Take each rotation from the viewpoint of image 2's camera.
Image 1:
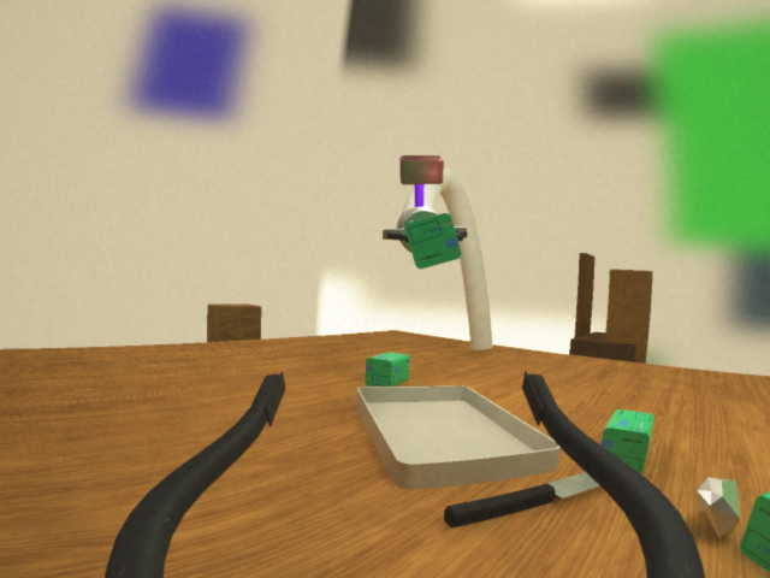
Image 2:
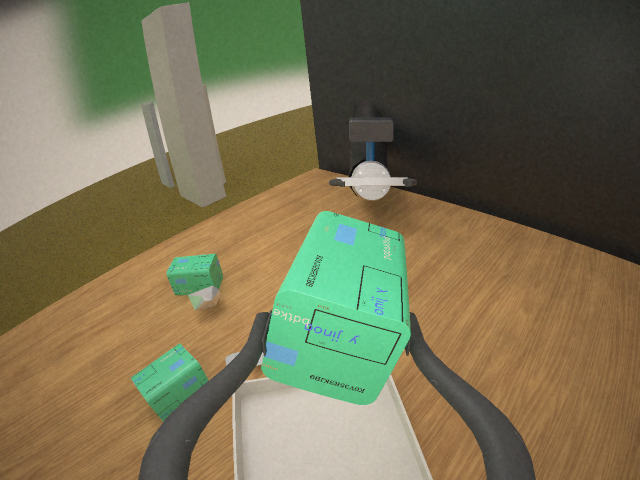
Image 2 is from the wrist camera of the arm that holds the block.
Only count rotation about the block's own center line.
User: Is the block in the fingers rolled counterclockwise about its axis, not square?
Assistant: no

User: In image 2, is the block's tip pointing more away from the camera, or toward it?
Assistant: away
